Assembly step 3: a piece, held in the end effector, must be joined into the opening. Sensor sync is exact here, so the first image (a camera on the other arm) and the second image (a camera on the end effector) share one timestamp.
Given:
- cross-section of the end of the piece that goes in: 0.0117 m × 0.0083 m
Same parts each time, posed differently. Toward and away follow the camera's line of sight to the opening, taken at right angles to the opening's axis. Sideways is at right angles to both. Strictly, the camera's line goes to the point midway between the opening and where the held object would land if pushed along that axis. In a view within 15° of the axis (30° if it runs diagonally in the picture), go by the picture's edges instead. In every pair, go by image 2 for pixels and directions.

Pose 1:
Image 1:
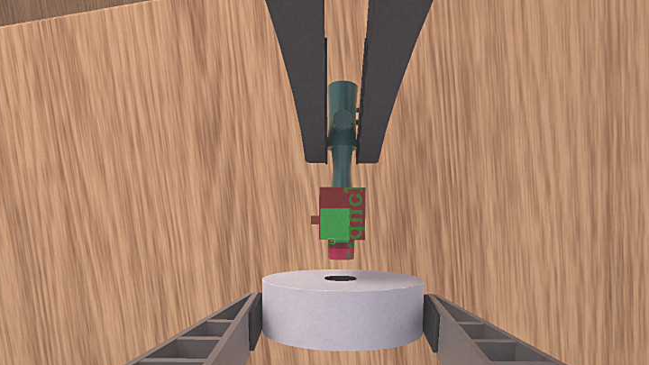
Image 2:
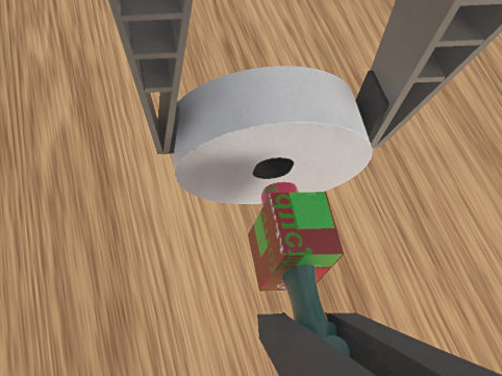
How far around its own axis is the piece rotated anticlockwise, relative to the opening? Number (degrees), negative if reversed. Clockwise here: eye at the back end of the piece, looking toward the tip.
0
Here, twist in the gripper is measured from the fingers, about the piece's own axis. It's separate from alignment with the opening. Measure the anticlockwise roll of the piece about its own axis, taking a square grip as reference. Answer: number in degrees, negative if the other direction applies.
0

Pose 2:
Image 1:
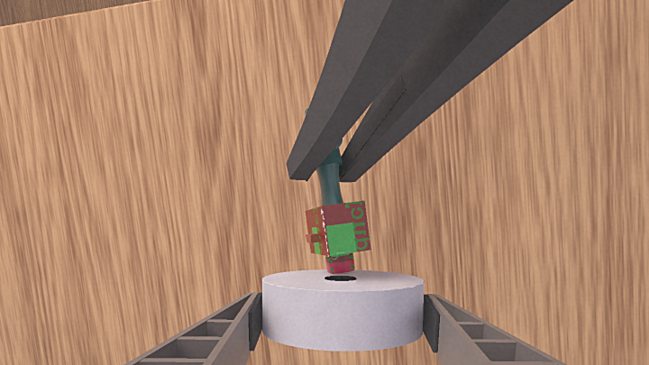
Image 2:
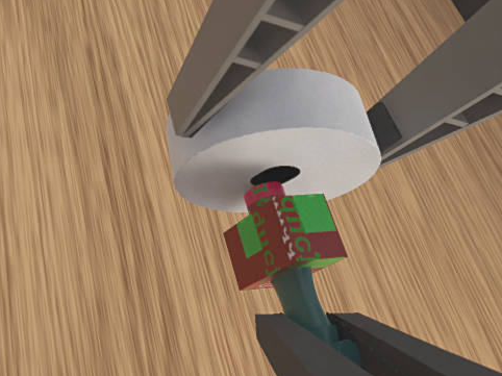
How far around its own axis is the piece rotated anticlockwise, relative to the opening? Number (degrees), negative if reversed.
13
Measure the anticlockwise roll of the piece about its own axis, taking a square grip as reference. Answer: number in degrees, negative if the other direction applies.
-15

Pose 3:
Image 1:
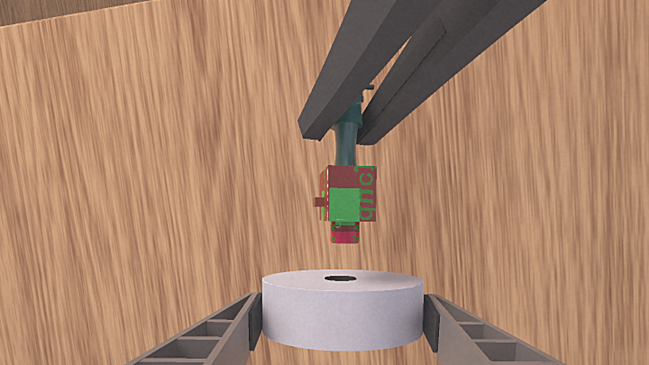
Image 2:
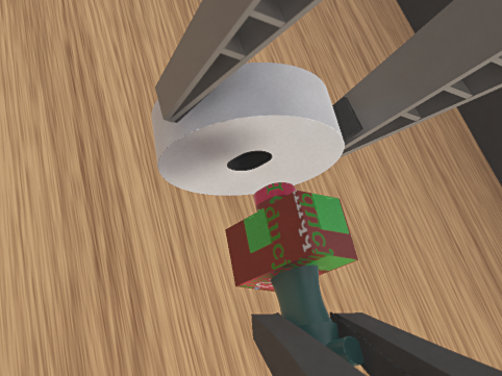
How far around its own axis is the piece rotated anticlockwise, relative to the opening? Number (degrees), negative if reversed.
6
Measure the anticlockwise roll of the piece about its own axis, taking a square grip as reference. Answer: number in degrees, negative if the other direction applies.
-26
